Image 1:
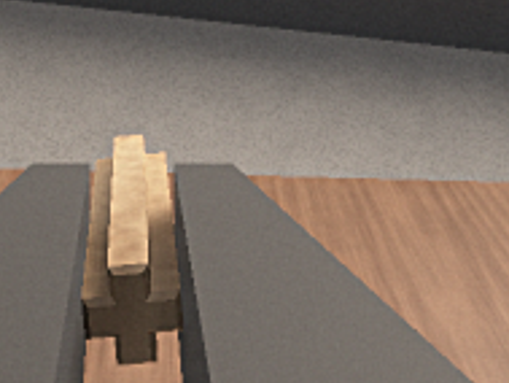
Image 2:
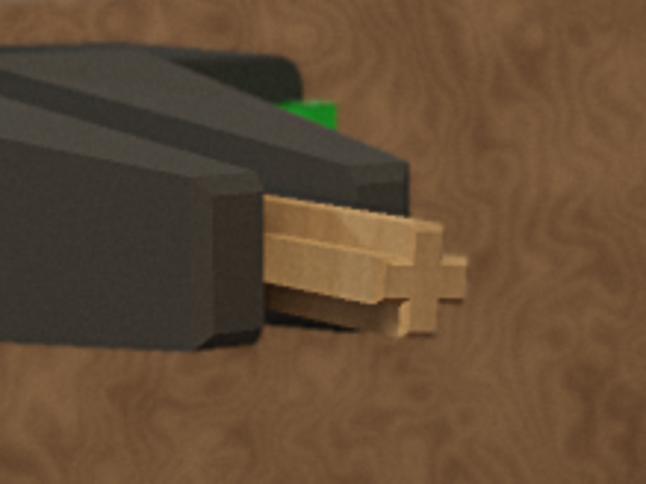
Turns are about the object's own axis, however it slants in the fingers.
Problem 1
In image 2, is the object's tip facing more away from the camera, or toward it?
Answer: Toward
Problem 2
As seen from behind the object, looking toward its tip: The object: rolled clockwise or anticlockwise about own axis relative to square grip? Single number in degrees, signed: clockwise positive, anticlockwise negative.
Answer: -5
